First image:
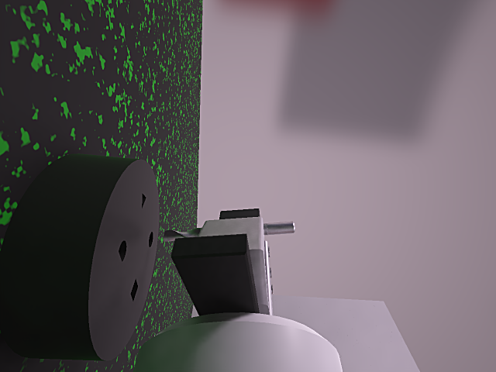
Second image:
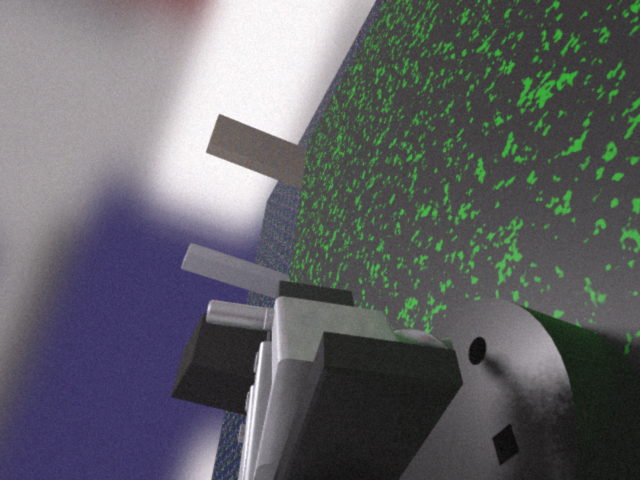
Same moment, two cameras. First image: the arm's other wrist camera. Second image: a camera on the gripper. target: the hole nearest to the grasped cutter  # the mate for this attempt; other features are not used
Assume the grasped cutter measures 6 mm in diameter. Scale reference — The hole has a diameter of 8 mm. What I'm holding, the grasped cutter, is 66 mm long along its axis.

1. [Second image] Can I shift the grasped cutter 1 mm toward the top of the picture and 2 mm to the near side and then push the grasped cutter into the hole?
No. Swing the grasped cutter's rear end 9.1° toward the top of the picture and 8.6° to the near side, pivoting on its leading end. Then make that move, and slide it straight in.
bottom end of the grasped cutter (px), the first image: (164, 235)
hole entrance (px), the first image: (150, 239)
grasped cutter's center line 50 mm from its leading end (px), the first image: (262, 229)
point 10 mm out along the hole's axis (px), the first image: (170, 240)
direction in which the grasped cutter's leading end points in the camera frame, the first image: [-0.99, 0.08, 0.07]
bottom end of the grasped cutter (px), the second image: (450, 345)
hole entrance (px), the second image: (477, 350)
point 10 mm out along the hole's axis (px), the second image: (446, 340)
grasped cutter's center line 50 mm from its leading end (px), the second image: (269, 319)
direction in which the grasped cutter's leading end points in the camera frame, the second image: [0.98, 0.16, 0.14]
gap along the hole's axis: 7 mm
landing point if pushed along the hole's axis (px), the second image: (471, 352)
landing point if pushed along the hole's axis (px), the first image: (151, 234)
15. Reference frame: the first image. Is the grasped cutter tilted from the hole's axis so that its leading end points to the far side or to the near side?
far side
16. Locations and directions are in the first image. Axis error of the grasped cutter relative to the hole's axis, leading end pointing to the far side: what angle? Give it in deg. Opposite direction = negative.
10.1
